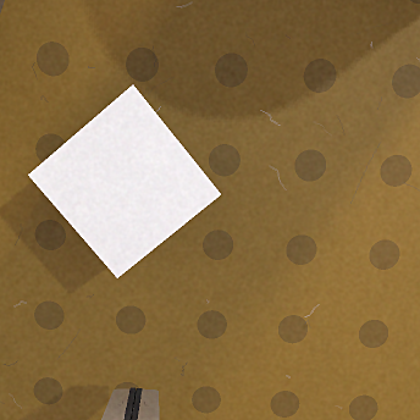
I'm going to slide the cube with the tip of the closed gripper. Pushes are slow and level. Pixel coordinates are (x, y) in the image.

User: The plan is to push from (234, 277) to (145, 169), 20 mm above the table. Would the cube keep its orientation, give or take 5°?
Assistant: No
